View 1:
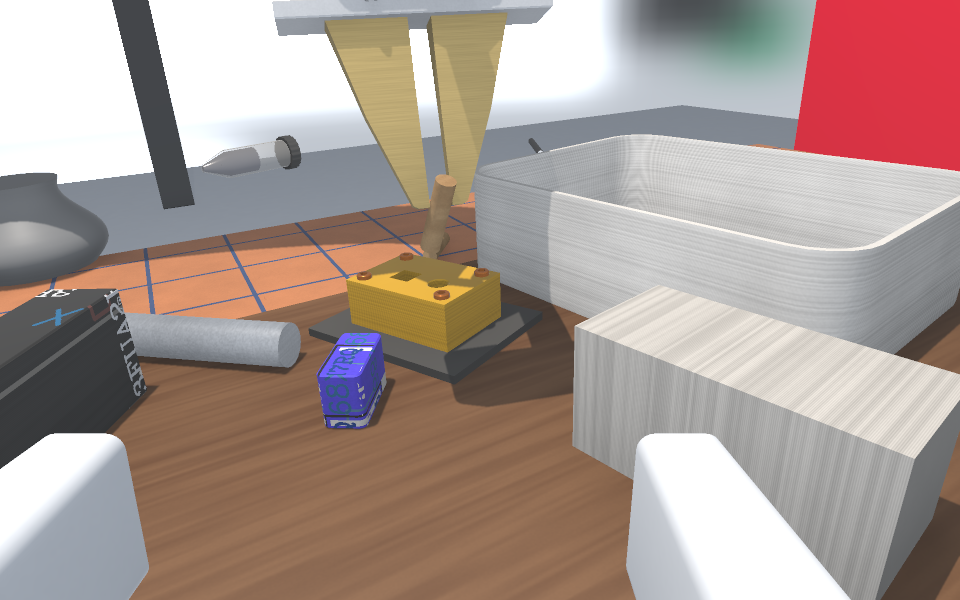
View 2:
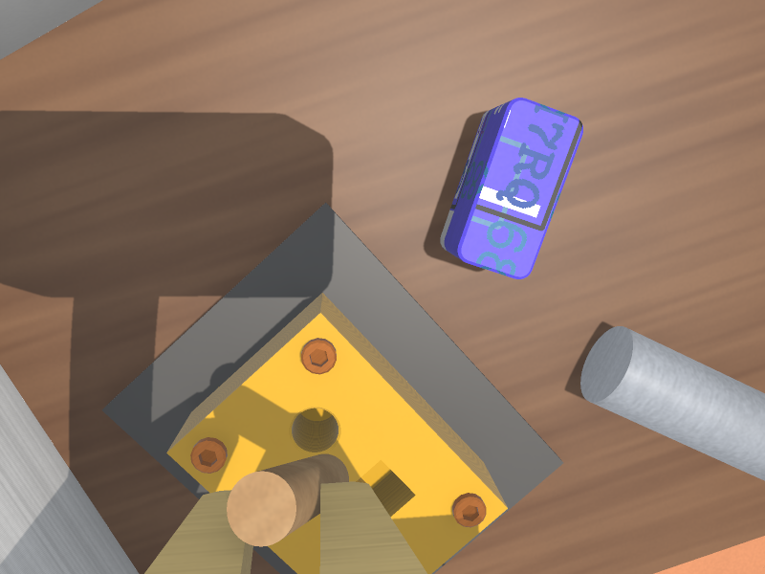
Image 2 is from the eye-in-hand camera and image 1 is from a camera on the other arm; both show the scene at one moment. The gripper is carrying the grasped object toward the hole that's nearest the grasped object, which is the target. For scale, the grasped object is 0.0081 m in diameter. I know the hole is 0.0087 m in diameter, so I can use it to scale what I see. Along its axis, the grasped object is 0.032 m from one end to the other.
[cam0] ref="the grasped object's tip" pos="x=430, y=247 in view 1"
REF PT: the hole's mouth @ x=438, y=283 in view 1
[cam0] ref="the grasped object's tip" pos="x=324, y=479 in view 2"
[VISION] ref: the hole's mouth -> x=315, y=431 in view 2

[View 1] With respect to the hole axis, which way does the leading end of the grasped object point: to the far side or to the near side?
far side
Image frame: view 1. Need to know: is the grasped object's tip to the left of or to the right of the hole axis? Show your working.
Leading end at x=430, y=247, hole at x=438, y=283
Gap along the axis ≈ 15.2 mm
Pushed straight in, it lands at x=432, y=282
Its miss has a component of 5.2 px left
Scale that way ≈ 2.43 px/mm
Offset = 5.2 / 2.43 = 2.1 mm
So: left
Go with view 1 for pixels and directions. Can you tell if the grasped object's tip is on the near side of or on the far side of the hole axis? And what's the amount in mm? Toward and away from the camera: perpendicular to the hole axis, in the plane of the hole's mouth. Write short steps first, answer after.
View 1: leading end at x=430, y=247, hole at x=438, y=283
View 2: leading end at x=324, y=479, hole at x=315, y=431
Let g be the gap along the axis, d the offset away from view 1's camera, and s the offset to the right in view 1
s ≈ -2.1 mm
In view 1 it looks 14.8 mm out along the axis: 0.93 g + 0.37 d = 14.8
In view 2 it looks 7.5 mm out along the axis: 0.38 g + 0.92 d - 0.04 s = 7.5
Solving: g = 15.2 mm, d = 1.8 mm
So: far side, 1.8 mm
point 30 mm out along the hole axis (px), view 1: x=432, y=212
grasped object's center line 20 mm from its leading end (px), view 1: x=439, y=206
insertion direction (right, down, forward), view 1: [0.04, 0.92, 0.40]
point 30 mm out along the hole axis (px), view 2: x=308, y=516
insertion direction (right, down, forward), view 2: [-0.07, -0.18, 0.98]
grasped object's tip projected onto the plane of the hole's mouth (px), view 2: x=325, y=441
